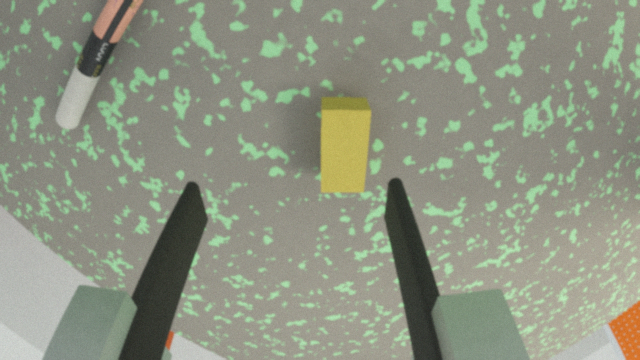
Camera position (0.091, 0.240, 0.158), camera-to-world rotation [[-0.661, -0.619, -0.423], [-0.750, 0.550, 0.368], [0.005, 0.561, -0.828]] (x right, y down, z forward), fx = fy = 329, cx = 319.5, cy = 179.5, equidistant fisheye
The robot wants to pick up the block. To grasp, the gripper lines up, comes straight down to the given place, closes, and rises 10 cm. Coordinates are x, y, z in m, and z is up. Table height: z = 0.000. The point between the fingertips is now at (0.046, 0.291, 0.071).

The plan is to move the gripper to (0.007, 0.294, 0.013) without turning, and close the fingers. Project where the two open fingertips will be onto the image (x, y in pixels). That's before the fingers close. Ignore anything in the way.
(287, 181) and (403, 179)

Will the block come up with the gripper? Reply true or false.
true

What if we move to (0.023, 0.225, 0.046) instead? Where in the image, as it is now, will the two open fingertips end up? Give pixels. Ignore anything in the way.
(385, 103) and (528, 109)

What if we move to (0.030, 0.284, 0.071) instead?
(247, 218) and (423, 215)

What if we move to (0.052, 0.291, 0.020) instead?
(225, 128) and (359, 124)

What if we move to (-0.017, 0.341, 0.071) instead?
(248, 325) and (372, 324)

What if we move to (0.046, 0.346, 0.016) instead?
(176, 192) and (284, 191)

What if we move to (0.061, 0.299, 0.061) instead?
(169, 173) and (337, 169)

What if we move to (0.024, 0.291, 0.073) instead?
(247, 239) and (417, 236)
